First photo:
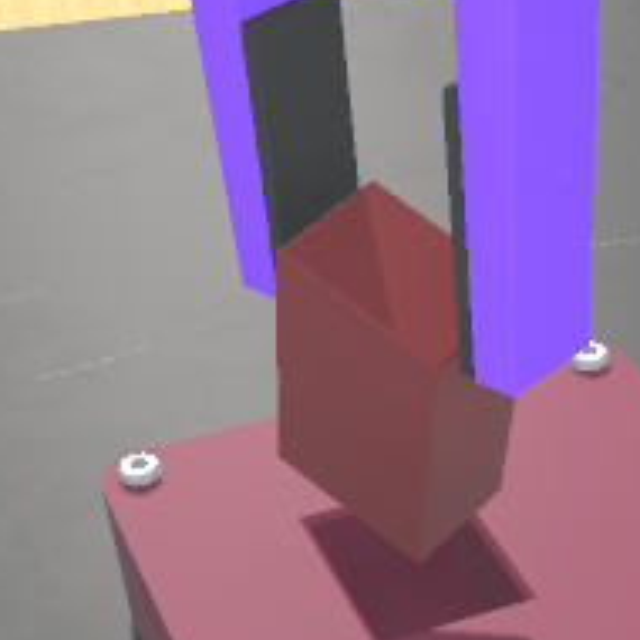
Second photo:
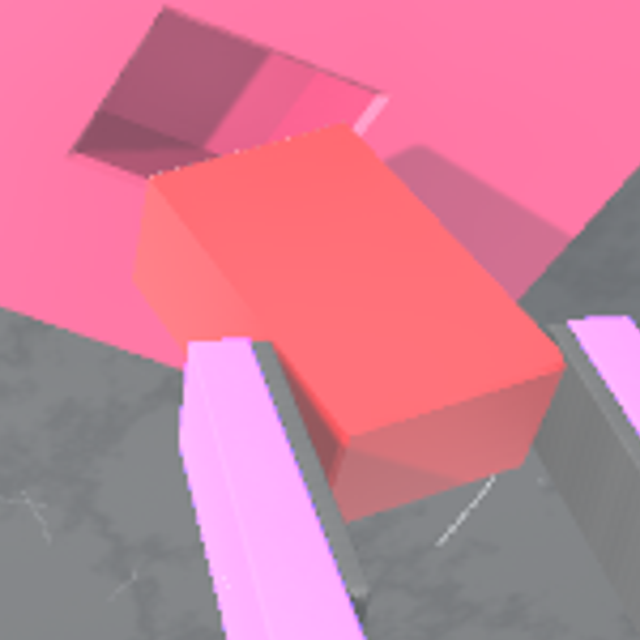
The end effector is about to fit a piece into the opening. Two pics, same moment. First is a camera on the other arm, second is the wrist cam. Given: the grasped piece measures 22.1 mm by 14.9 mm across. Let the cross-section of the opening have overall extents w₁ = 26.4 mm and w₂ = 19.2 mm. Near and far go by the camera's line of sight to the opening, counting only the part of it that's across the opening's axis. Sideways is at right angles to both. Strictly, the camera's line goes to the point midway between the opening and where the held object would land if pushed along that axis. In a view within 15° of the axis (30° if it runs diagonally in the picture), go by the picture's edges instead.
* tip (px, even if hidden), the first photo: (389, 475)
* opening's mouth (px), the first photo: (414, 556)
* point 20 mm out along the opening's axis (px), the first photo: (401, 418)
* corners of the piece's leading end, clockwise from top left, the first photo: (283, 459), (362, 393), (494, 492), (418, 561)
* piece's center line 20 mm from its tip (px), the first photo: (397, 365)
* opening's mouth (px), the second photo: (225, 127)
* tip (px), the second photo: (234, 199)
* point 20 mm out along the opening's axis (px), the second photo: (273, 235)
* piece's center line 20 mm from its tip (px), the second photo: (344, 334)
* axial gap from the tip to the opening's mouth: 12 mm
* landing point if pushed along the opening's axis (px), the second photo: (208, 137)
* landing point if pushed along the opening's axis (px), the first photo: (397, 556)
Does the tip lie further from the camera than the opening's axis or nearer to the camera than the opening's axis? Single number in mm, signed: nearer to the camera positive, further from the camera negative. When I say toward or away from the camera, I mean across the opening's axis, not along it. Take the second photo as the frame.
0
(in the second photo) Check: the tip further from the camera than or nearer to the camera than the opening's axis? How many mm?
0 mm
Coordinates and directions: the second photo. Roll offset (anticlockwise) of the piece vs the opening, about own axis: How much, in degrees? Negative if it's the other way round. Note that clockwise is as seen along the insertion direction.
28
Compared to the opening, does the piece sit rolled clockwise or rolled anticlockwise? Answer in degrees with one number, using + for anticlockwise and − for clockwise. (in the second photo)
28
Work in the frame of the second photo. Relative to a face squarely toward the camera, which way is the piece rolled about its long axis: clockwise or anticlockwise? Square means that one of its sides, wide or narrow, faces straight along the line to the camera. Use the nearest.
clockwise
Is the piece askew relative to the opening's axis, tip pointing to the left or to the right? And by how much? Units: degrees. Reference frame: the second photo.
left, 13 degrees
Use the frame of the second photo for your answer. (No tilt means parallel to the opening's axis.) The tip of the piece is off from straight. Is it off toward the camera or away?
toward
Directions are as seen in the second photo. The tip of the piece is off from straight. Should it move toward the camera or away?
away
